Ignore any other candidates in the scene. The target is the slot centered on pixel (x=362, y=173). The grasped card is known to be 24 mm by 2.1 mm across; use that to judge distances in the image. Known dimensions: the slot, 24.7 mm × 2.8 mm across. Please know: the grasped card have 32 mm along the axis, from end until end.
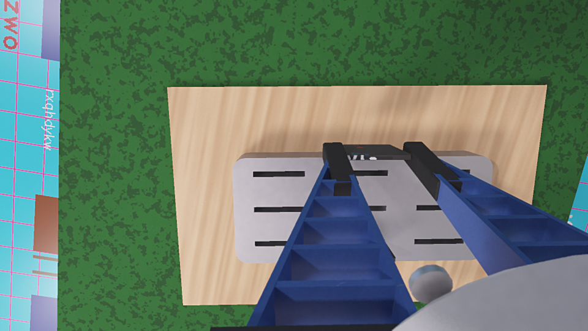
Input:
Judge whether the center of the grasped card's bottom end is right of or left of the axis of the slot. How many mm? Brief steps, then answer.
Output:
Leading end at (363, 146), slot at (362, 173)
Gap along the axis ≈ 3.4 mm
Pushed straight in, it lands at (361, 145)
Its miss has a component of 1.6 px left
Scale that way ≈ 2.12 px/mm
Offset = 1.6 / 2.12 = 0.8 mm
=> Left, 0.8 mm
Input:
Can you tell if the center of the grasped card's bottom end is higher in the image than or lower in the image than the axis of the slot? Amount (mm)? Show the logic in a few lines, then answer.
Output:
Leading end at (363, 146), slot at (362, 173)
Gap along the axis ≈ 3.4 mm
Pushed straight in, it lands at (361, 145)
Its miss has a component of 27.7 px up in the image
Scale that way ≈ 2.09 px/mm
Offset = 27.7 / 2.09 = 13.3 mm
=> Higher, 13.3 mm
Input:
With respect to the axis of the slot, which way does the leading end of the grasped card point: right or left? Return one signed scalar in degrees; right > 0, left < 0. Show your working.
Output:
Leading end at (363, 146)
30 mm back along its center line: (377, 156)
If it were straight, that would be at (379, 158)
The difference has a component of 1.8 px left
At about 2.65 px/mm, that's 1.8 / 2.65 = 0.7 mm
Its tail end leans asin(0.7 / 30) = 1° that way, so its leading end points right
=> 1
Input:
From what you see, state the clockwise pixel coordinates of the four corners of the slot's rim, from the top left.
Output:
(336, 170), (388, 170), (387, 175), (336, 176)
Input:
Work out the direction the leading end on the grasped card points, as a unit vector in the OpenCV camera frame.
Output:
[0.00, -0.18, 0.98]
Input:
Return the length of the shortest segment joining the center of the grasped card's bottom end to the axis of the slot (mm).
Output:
13.3 mm
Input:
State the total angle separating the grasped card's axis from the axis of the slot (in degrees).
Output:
2 degrees
